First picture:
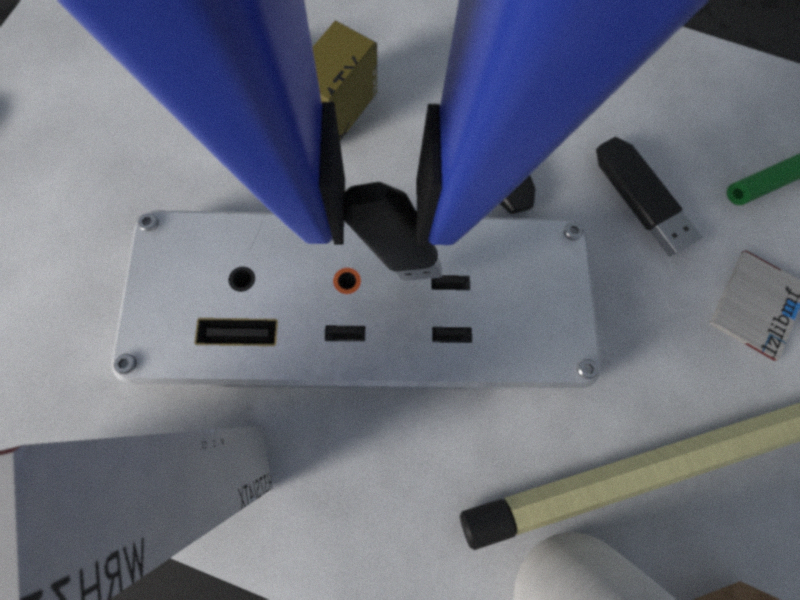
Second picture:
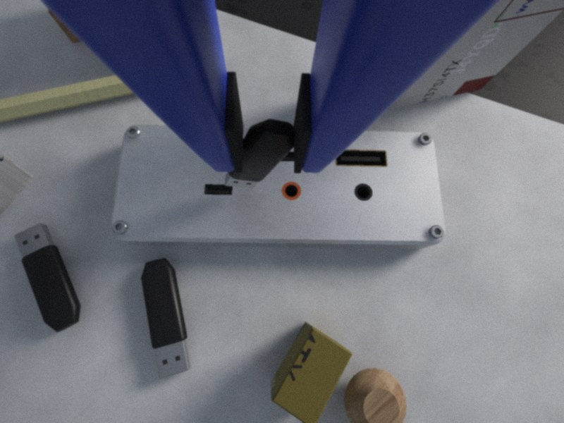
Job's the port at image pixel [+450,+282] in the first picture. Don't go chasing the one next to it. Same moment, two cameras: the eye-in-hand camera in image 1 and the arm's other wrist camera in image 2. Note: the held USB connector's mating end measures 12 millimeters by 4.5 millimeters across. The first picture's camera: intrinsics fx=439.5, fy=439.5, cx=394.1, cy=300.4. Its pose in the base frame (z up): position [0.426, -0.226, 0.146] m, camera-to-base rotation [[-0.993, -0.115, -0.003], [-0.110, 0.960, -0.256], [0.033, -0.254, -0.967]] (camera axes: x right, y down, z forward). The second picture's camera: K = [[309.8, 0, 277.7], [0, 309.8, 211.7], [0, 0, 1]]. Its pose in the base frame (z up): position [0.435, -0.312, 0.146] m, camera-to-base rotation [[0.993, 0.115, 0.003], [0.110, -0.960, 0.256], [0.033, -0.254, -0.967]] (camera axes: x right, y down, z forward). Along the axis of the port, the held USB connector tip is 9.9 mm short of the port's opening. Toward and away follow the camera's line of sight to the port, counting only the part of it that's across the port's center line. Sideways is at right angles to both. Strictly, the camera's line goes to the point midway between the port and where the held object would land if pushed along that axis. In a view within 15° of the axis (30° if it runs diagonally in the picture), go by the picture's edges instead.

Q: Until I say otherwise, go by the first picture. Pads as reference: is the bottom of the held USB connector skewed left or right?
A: right
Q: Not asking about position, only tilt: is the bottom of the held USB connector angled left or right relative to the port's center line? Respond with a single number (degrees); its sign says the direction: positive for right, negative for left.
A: 17
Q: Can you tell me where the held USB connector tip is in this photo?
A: [421, 272]
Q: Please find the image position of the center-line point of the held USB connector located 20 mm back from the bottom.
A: [403, 247]
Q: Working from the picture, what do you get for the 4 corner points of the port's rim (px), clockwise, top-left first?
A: [430, 274], [470, 275], [470, 290], [431, 289]
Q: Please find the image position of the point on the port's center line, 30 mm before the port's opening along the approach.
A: [469, 247]
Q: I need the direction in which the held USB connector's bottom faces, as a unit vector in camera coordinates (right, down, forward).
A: [0.29, 0.26, 0.92]
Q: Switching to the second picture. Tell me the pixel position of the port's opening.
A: [218, 189]
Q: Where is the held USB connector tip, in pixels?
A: [239, 182]
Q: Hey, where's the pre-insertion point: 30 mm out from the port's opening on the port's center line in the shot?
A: [205, 162]
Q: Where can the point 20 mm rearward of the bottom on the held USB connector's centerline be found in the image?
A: [252, 164]
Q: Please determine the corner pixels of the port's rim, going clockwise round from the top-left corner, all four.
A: [204, 184], [232, 184], [232, 195], [204, 194]
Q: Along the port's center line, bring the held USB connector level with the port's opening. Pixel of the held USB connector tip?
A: [241, 189]
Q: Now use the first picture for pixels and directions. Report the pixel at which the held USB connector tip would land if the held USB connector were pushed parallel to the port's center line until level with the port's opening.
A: [418, 282]
